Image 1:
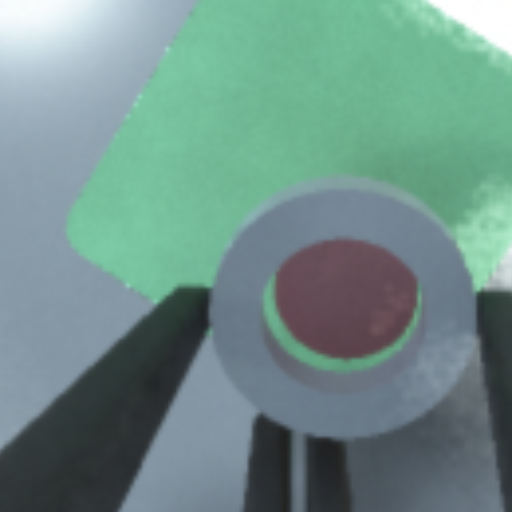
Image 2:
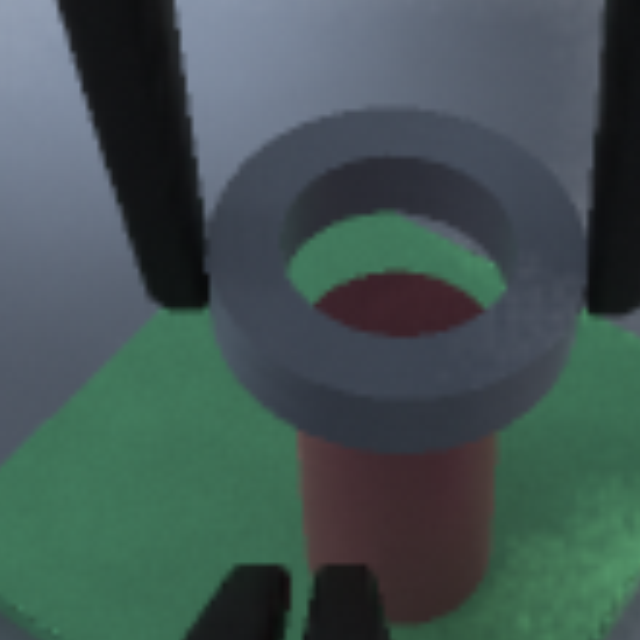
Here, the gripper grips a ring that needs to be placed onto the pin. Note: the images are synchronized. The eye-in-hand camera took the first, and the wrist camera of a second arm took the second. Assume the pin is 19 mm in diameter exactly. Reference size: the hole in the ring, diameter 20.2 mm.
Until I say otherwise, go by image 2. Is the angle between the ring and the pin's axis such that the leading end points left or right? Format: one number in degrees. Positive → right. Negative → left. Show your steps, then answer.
Leading end at [394, 298]
10 mm back along its center line: [400, 223]
If it were straight, that would be at [393, 221]
The difference has a component of 6.9 px right
At about 11.89 px/mm, that's 6.9 / 11.89 = 0.6 mm
Its rear end leans asin(0.6 / 10) = 3° that way, so its leading end points left
Answer: -3
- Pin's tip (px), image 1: [345, 292]
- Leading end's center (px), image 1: [342, 298]
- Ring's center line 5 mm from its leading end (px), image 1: [343, 311]
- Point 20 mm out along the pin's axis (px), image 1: [339, 342]
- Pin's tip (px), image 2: [396, 351]
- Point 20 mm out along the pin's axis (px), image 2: [394, 198]
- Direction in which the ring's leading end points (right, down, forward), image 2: [-0.06, 0.73, 0.68]
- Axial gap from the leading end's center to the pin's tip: 6.0 mm
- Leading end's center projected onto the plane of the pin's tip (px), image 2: [394, 342]
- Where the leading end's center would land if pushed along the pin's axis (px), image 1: [344, 285]
